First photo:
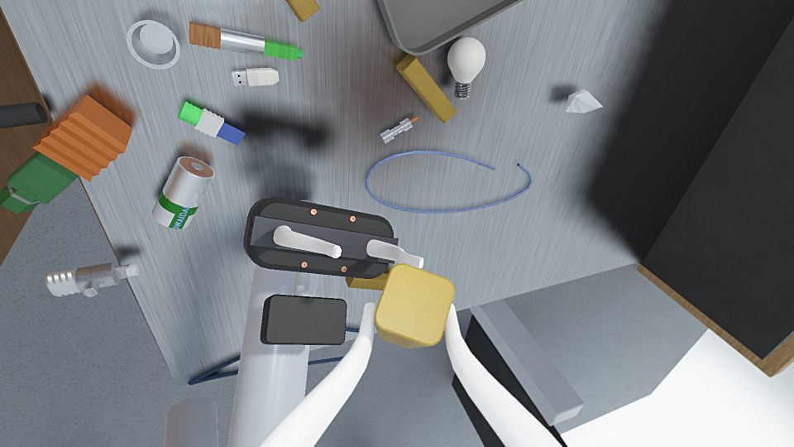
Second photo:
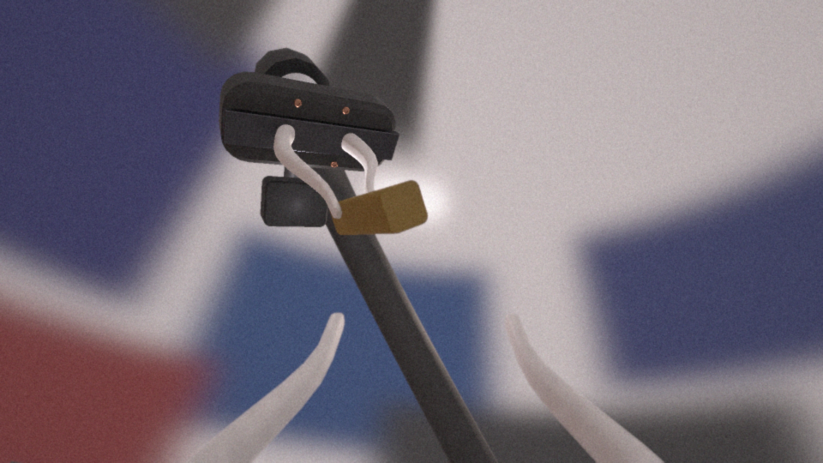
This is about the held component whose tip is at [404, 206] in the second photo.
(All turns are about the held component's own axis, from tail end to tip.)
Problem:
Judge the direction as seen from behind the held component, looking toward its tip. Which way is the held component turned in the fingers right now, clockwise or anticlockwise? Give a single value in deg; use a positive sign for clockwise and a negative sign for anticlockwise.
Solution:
18.9

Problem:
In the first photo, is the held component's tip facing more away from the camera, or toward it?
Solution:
Away

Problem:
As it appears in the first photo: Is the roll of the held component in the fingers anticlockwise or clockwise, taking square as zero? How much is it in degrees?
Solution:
Clockwise, 18.9°

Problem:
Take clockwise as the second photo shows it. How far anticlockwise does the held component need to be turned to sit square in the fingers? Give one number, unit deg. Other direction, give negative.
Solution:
-18.9
